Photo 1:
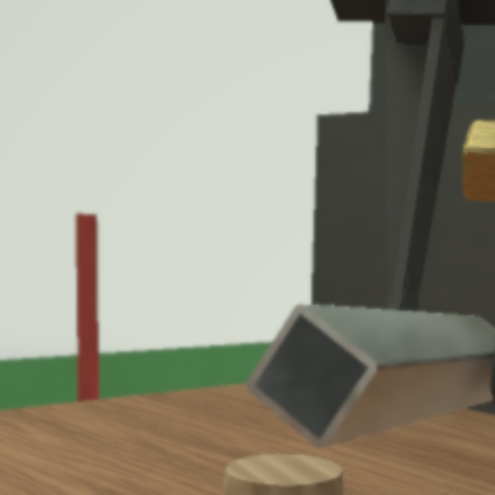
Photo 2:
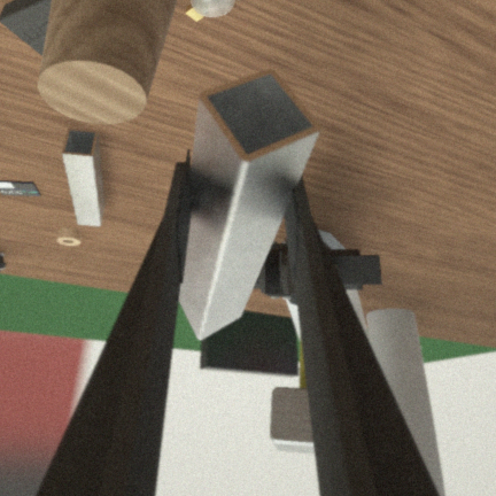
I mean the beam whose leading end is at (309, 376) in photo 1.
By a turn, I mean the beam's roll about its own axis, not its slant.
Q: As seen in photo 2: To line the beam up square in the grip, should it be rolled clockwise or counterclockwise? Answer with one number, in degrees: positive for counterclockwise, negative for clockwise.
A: -31

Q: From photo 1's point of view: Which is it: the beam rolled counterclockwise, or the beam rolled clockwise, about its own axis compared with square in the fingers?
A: clockwise
